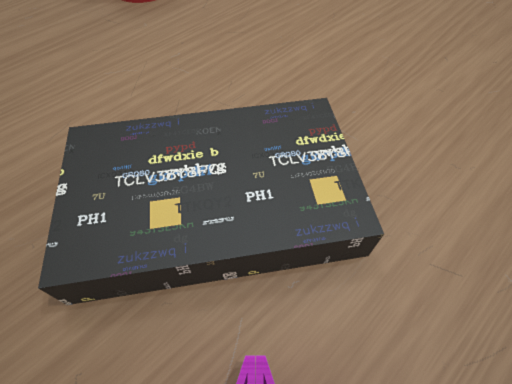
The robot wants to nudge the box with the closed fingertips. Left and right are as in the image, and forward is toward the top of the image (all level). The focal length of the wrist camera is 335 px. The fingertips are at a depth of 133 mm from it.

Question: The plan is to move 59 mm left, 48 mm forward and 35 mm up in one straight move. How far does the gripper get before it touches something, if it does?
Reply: All the way

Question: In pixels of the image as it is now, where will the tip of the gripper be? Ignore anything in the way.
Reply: (103, 219)

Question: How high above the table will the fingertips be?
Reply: 44 mm

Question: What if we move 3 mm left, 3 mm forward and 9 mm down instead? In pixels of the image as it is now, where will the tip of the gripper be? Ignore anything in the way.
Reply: (247, 363)
